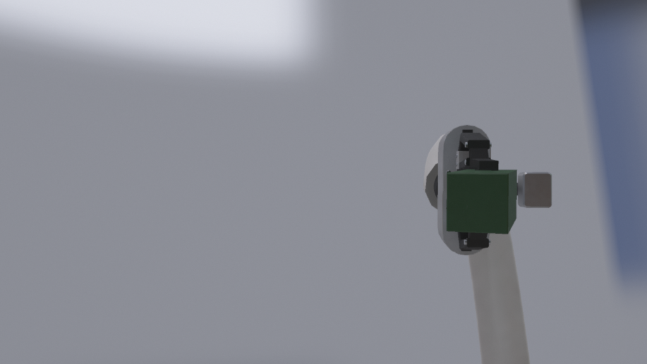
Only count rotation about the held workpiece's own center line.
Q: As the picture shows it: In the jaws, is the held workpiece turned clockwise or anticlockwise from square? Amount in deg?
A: 0 degrees
